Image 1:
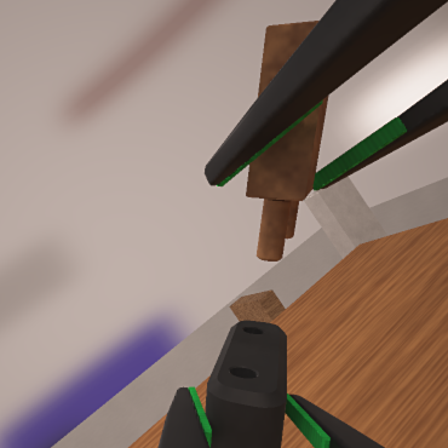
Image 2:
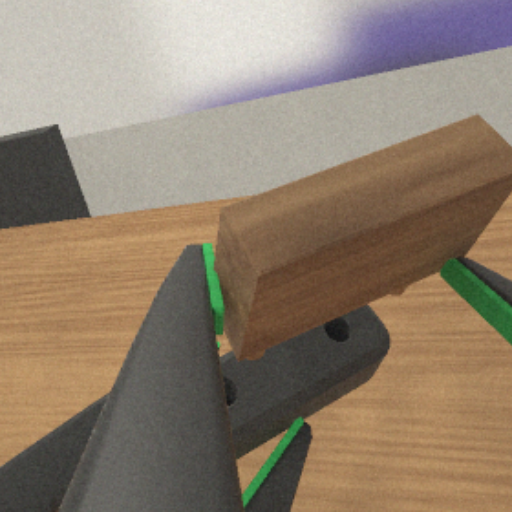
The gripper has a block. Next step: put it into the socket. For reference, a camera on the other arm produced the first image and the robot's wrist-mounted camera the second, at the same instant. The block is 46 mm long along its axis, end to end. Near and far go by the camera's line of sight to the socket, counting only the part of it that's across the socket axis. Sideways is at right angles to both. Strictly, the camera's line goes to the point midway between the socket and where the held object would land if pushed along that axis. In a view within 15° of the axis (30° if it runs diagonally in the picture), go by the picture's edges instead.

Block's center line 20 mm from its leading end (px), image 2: [344, 266]
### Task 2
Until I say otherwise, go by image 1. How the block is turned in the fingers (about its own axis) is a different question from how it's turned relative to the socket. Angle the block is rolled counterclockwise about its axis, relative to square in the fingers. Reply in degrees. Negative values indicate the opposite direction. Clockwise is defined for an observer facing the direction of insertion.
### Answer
+24
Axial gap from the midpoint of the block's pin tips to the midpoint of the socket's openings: 29.0 mm
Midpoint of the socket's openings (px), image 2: [283, 358]
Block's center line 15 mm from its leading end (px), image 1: [285, 188]
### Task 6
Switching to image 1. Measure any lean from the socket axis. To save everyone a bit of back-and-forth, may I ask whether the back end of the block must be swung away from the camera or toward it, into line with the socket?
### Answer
Away
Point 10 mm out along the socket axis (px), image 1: [252, 314]
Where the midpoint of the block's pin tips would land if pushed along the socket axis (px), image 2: [297, 374]
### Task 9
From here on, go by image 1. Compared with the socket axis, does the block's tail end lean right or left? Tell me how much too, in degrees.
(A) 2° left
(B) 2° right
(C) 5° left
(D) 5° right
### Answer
B
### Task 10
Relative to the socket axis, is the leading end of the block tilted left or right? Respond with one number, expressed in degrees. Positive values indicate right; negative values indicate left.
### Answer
-2
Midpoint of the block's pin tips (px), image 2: [323, 313]
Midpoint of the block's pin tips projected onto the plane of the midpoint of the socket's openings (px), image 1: [266, 349]
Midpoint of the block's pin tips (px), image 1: [277, 246]
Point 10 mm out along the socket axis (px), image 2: [290, 338]
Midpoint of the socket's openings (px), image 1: [249, 348]
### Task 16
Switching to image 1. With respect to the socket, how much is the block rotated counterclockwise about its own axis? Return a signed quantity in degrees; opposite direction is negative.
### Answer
-4
